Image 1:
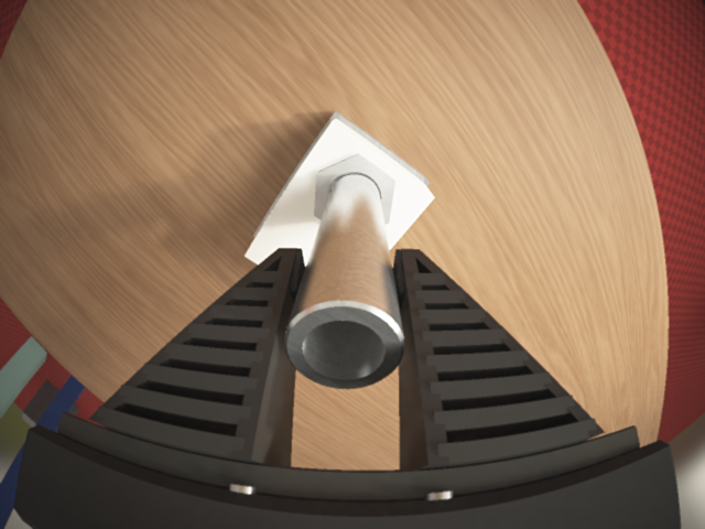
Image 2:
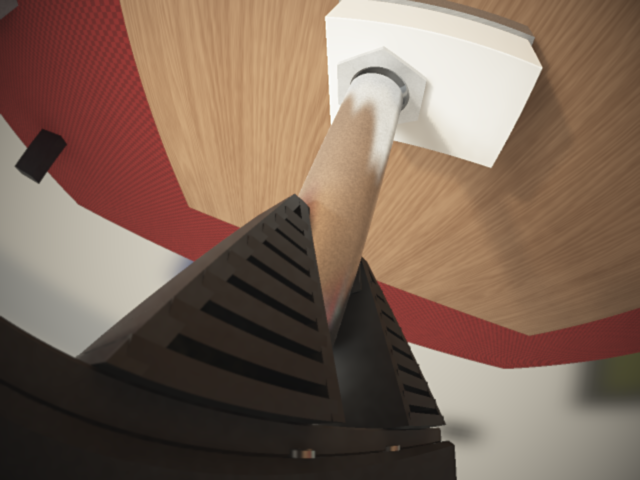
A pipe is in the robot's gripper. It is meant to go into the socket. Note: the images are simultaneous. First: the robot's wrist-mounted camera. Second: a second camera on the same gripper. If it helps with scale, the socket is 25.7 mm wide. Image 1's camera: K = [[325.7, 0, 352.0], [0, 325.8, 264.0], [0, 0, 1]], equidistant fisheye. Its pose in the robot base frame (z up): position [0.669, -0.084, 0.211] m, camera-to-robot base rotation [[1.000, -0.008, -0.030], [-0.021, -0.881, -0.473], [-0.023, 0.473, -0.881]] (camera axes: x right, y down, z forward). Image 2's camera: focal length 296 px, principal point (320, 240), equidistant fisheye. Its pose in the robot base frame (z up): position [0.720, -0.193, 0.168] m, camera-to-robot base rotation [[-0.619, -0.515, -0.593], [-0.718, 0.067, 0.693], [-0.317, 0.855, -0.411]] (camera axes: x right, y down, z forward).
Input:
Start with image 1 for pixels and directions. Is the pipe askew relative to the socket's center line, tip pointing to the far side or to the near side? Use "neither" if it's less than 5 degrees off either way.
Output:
neither

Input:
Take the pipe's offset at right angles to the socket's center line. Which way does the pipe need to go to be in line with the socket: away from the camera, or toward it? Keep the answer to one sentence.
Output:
It needs to go away from the camera.

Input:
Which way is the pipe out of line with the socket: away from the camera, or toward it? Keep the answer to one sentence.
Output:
It is out of line toward the camera.
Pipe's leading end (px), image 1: (354, 198)
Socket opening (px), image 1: (353, 198)
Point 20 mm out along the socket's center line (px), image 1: (353, 211)
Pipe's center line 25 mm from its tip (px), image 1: (353, 215)
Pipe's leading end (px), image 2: (375, 96)
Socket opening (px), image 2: (379, 92)
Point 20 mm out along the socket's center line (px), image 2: (370, 117)
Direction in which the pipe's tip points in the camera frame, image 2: [0.32, -0.86, 0.41]
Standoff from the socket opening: 4 mm
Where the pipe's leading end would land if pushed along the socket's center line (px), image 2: (377, 92)
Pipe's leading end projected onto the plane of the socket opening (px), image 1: (354, 196)
